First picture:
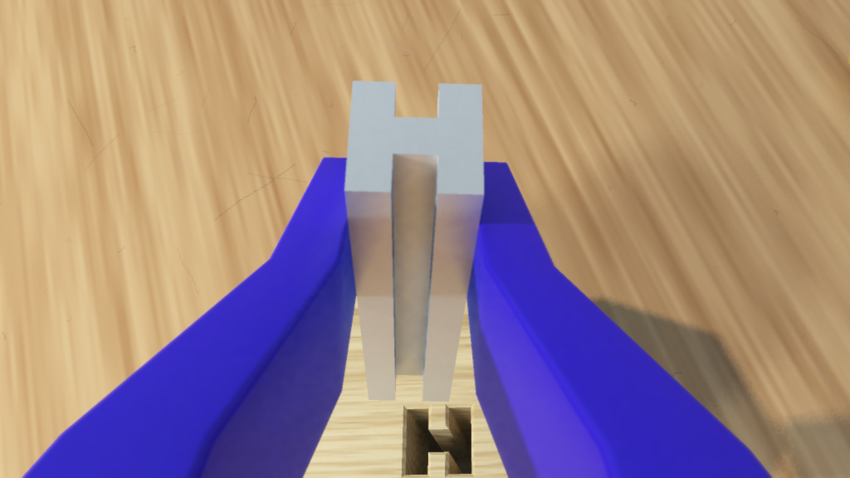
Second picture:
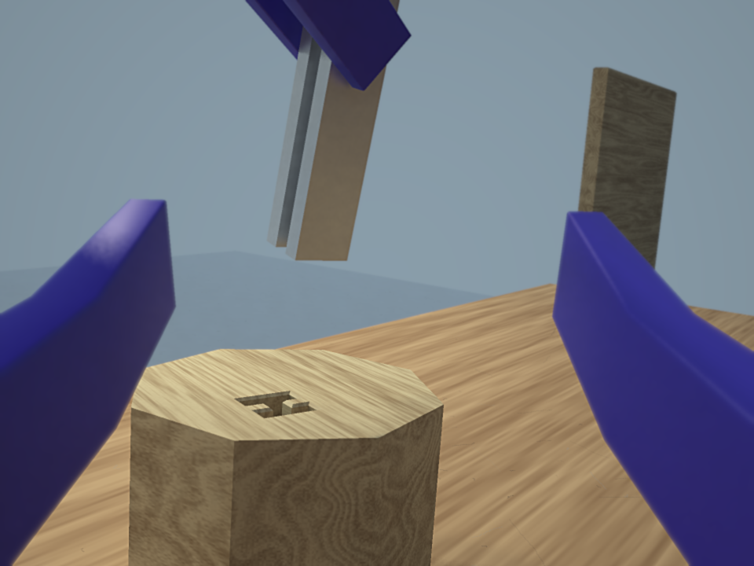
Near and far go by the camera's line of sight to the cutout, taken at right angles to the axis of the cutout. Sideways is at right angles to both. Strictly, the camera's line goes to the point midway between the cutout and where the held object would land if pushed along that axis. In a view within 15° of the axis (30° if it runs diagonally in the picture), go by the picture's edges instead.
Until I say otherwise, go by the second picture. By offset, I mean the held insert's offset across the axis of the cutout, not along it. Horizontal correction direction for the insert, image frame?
left
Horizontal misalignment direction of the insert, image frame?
right
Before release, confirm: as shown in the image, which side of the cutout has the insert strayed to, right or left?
Right
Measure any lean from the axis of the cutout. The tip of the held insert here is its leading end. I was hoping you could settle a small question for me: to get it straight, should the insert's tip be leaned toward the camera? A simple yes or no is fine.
Yes
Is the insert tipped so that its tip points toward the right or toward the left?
Its tip points toward the left.
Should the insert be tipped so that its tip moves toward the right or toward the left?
Its tip should move toward the right.
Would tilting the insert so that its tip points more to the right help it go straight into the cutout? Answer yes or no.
yes
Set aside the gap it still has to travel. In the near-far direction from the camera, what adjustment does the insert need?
Move it nearer the camera.
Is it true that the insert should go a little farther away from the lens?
No
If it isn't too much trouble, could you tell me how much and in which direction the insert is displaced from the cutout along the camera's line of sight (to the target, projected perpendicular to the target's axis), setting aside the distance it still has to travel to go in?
2 mm away from the camera
